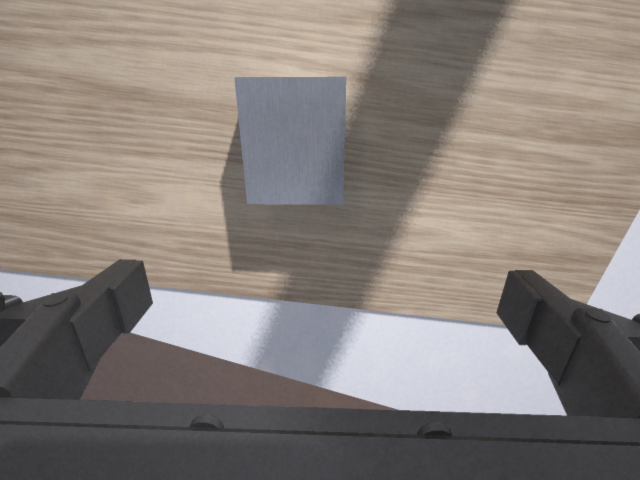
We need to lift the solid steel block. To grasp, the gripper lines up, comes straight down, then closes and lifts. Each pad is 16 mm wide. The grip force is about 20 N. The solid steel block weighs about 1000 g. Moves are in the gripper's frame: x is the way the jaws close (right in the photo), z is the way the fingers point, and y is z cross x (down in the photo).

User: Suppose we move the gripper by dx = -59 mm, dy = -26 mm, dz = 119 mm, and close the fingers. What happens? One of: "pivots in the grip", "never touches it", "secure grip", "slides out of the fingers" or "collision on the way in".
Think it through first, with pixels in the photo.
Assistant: Open fingertips: (138, 132) and (319, 136)
Their height above the table: 15 mm
Way in: a finger hits the solid steel block at (319, 128).
Answer: collision on the way in

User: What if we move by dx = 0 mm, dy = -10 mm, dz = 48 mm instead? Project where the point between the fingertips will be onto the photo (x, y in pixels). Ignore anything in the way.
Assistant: (326, 203)

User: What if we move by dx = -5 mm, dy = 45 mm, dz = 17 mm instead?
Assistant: (310, 356)

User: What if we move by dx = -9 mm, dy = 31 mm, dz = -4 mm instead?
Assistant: (294, 371)

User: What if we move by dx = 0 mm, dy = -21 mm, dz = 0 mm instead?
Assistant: (325, 224)

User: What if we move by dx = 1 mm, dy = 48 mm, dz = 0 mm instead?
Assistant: (324, 397)

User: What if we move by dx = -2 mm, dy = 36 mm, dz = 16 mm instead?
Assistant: (318, 342)

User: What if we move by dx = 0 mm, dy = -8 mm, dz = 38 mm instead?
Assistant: (325, 216)

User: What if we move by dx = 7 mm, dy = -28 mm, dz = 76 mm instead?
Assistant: (341, 147)
